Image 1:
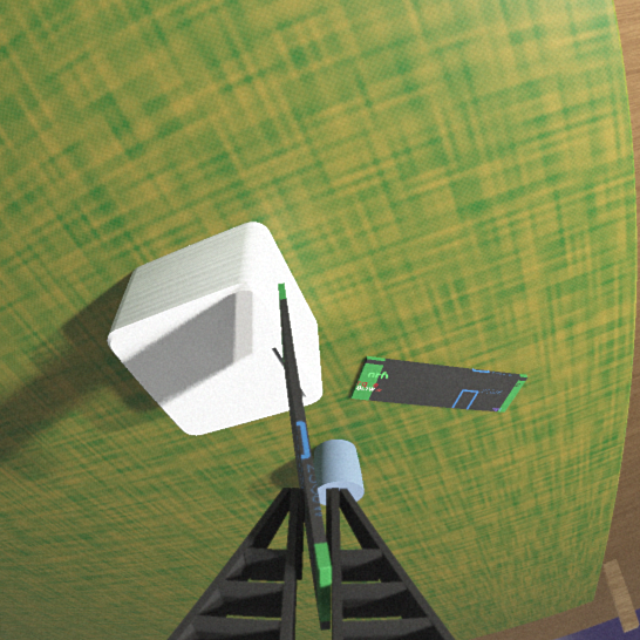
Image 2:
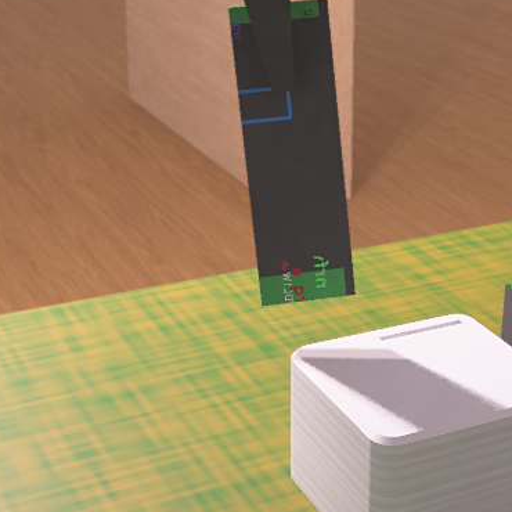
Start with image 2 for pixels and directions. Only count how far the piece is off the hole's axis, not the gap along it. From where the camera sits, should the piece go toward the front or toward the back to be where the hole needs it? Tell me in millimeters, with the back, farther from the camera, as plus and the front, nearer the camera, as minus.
+4 mm
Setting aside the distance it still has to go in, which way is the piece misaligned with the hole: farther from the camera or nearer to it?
Nearer
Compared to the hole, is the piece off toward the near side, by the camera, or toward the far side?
Toward the near side, 4 mm.
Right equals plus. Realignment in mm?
35 mm
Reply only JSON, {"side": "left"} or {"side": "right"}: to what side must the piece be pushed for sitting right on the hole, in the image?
{"side": "right"}
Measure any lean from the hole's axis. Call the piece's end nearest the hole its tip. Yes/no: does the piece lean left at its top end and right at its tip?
yes
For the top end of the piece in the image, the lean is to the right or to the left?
left
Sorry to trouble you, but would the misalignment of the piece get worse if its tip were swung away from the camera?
No
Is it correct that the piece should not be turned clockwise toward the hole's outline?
Yes
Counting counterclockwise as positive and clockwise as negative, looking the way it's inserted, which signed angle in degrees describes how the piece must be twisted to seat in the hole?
21°
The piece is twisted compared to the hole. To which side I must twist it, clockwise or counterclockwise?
Counterclockwise
